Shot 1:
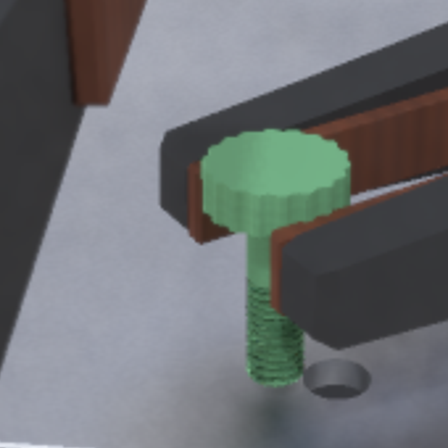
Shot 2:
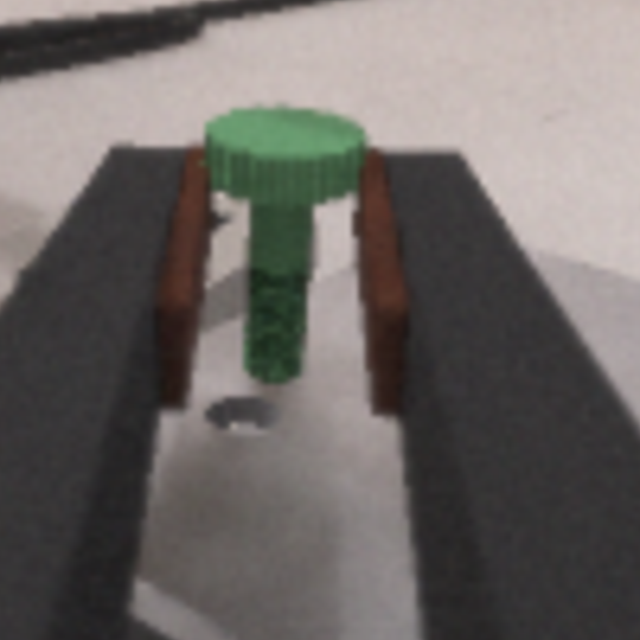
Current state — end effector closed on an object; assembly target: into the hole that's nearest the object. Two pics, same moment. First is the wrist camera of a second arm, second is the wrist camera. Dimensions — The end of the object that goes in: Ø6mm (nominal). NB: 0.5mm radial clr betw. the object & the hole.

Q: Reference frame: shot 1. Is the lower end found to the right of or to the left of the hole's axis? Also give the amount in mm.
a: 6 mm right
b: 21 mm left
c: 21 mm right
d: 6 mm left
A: d
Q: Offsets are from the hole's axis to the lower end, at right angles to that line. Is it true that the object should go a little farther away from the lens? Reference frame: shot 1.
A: Yes
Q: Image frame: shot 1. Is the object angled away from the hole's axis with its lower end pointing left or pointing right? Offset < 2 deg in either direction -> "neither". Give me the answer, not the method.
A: neither
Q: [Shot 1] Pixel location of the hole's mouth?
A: (337, 378)
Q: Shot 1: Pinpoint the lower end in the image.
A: (275, 371)
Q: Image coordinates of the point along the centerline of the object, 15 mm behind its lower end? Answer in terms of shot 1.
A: (276, 241)
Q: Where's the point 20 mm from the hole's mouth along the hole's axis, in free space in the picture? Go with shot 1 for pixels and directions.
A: (341, 208)
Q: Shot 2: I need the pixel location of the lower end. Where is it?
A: (273, 370)
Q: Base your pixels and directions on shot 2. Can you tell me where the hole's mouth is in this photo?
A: (243, 414)
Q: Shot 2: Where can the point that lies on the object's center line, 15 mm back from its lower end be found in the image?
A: (280, 223)
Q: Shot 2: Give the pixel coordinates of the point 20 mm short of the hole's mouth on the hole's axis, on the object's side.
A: (246, 210)
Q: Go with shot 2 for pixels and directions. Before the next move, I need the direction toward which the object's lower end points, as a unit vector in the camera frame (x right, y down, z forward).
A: [-0.02, 0.90, 0.44]
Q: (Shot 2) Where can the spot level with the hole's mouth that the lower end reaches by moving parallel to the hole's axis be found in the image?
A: (273, 384)
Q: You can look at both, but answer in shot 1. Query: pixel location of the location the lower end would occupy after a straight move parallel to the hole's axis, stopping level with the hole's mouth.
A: (275, 384)
